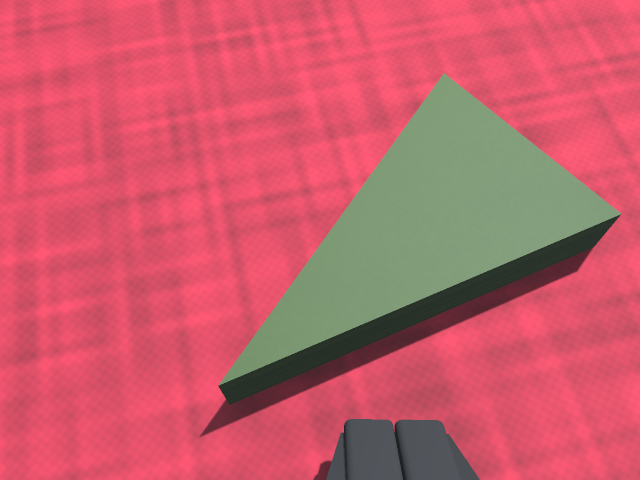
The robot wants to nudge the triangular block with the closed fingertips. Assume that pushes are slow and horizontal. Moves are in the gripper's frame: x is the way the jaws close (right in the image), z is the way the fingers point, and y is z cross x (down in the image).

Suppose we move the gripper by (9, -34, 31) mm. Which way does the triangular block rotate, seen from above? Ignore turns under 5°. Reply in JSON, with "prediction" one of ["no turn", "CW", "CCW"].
{"prediction": "CW"}

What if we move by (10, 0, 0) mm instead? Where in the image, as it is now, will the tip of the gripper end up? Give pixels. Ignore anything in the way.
(458, 455)
